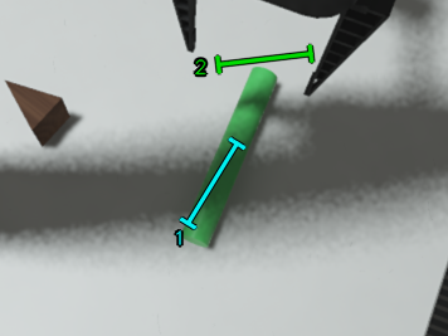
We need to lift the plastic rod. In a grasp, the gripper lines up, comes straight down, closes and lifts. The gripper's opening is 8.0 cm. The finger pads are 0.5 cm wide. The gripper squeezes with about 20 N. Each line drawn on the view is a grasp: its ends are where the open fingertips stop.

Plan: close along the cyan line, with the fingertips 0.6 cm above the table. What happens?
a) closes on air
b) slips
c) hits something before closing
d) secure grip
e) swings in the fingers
c
